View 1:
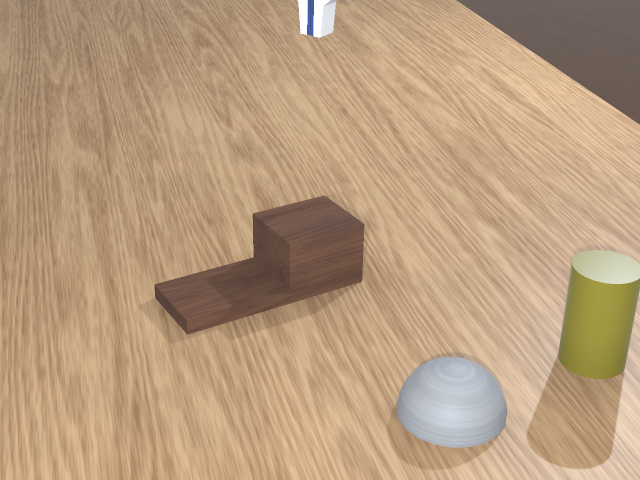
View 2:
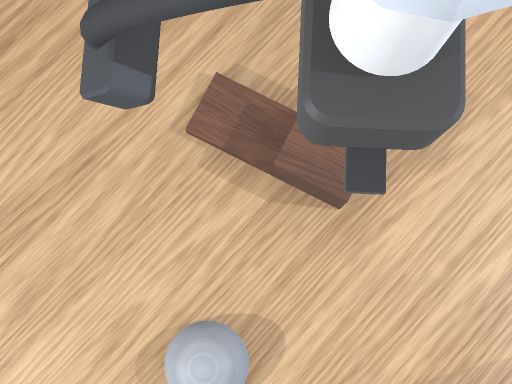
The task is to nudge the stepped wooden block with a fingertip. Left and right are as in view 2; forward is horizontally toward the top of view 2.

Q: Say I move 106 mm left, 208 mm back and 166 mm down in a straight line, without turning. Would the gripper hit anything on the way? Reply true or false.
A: false
